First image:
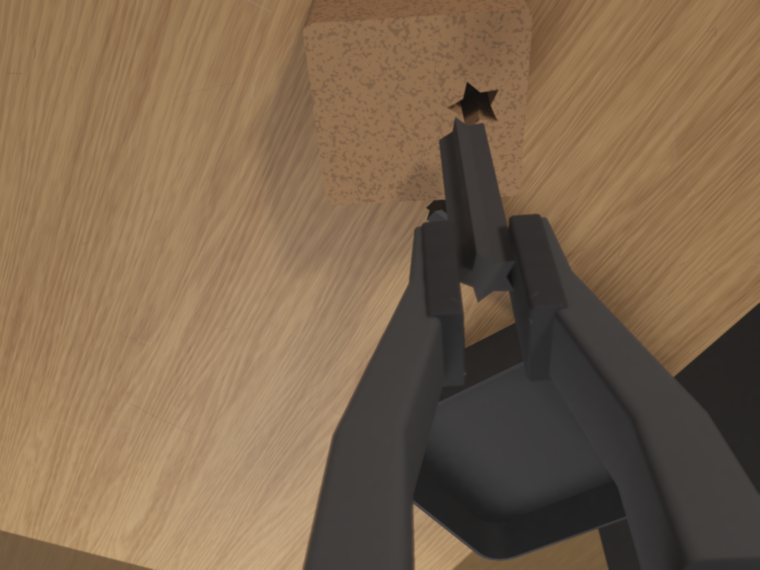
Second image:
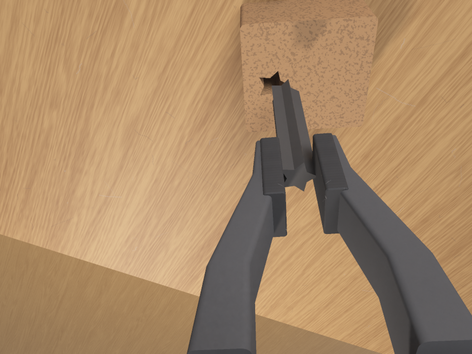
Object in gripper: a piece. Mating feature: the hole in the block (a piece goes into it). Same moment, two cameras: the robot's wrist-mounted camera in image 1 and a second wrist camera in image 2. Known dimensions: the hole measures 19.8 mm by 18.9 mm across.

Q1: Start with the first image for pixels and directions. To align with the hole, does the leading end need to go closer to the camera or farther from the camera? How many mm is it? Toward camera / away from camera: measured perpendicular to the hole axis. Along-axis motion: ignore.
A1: Closer, 2.7 mm

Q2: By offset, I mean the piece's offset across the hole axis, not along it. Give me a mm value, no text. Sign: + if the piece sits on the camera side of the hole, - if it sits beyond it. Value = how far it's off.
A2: -2.7

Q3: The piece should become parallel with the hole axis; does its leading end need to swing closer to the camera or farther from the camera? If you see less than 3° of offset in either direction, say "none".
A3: none

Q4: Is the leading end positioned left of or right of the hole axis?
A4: Left
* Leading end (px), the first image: (463, 137)
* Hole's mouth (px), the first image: (475, 106)
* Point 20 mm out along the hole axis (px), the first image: (480, 130)
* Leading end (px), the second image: (284, 92)
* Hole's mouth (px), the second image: (273, 85)
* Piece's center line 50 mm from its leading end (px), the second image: (291, 139)
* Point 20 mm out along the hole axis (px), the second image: (274, 101)
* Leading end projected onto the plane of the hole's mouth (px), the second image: (281, 79)
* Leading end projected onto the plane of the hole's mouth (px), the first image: (460, 117)
